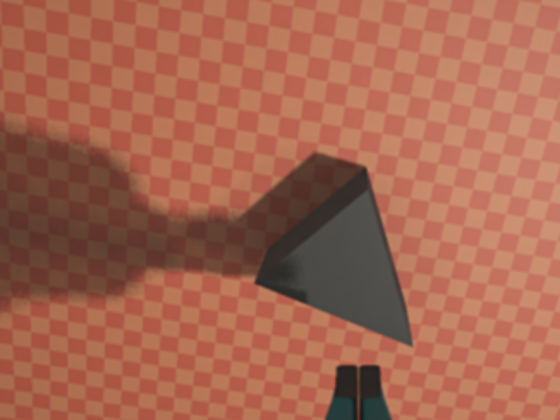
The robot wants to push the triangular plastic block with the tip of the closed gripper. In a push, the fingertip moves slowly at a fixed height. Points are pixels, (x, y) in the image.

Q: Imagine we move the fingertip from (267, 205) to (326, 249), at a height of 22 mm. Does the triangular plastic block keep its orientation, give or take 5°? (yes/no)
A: yes
